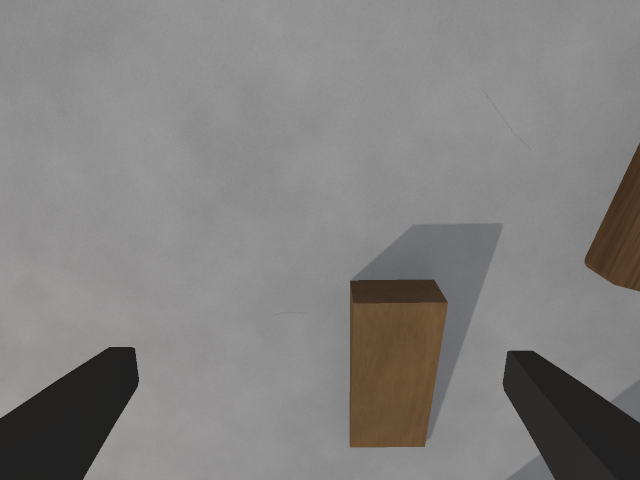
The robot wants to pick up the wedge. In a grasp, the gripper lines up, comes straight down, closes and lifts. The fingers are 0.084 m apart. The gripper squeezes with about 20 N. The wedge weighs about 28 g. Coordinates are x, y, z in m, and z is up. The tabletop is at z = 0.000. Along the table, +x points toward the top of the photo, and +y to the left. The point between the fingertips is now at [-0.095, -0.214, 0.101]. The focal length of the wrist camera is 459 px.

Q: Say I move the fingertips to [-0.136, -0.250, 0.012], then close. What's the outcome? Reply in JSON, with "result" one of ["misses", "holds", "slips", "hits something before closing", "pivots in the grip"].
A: {"result": "holds"}
